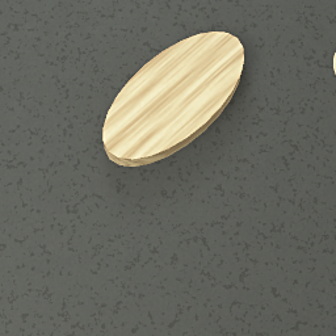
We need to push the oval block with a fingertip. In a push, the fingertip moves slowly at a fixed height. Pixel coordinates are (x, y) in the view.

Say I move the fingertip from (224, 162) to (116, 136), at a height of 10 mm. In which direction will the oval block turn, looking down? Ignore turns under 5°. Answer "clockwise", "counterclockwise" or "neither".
clockwise

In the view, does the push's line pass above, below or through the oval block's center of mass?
Below it

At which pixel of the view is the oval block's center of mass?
(174, 97)
